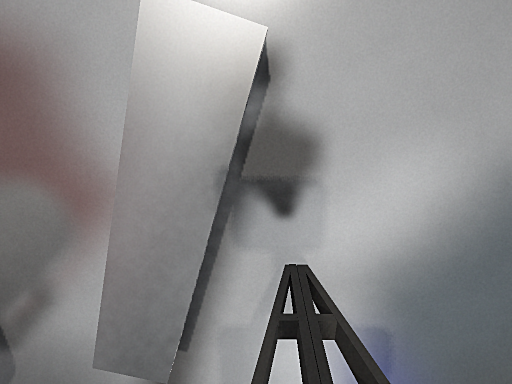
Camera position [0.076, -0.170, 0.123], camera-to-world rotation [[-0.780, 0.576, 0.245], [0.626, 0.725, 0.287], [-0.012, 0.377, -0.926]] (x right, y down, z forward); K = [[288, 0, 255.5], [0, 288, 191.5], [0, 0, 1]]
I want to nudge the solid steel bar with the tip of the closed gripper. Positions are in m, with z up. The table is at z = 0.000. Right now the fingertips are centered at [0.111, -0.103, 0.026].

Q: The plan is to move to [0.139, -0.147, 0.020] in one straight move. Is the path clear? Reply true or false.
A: false

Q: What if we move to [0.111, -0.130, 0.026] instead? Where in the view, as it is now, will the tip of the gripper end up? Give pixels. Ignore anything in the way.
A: [254, 224]

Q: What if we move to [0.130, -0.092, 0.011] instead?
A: [272, 285]

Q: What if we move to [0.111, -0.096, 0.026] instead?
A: [305, 280]
